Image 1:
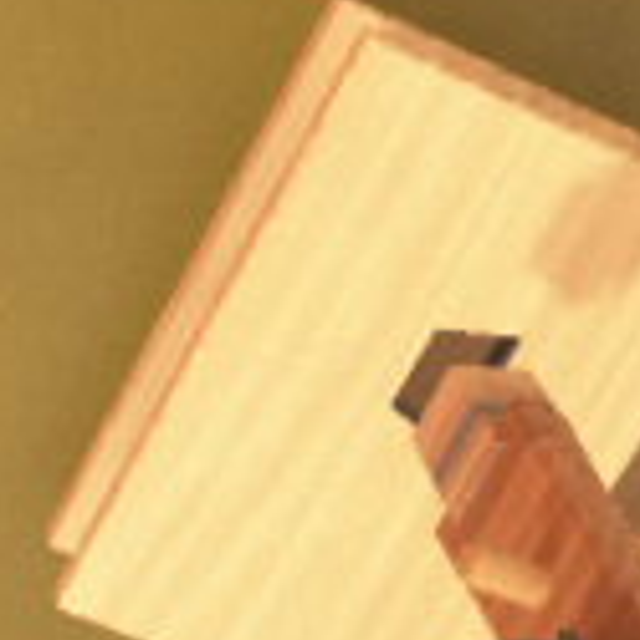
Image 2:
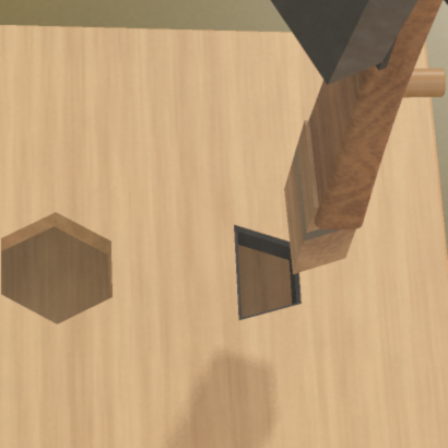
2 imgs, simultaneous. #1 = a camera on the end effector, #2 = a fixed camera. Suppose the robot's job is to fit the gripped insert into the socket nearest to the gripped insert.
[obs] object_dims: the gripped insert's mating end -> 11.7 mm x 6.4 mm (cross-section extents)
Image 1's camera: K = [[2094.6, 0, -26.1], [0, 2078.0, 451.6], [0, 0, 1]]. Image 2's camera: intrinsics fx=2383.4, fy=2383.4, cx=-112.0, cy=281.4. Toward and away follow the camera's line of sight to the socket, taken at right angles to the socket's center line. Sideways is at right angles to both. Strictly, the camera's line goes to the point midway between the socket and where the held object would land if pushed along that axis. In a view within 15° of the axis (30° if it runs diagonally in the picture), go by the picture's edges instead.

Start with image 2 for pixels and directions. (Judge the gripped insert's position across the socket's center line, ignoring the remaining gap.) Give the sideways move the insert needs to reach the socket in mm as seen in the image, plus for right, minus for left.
-3.9 mm

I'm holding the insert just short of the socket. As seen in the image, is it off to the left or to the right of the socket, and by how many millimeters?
To the right, 3.9 mm

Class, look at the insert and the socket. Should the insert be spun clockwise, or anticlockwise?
clockwise

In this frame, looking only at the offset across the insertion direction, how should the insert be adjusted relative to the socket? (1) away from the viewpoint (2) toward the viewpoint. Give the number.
1

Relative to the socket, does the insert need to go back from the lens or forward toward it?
Back from the lens, 0.8 mm.

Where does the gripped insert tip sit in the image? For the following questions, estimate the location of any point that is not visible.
(314, 233)

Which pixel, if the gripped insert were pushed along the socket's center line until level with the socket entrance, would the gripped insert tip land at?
(296, 287)

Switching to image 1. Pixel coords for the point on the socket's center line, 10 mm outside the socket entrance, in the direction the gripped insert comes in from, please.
(474, 428)

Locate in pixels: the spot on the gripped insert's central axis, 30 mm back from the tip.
(559, 580)

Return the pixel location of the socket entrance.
(449, 383)

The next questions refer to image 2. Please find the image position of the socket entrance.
(267, 272)

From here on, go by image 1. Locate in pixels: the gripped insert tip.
(462, 412)

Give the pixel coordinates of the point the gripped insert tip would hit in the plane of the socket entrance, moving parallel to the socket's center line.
(428, 351)

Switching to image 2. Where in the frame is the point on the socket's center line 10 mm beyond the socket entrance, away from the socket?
(280, 233)

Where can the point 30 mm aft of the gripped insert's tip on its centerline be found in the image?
(359, 97)
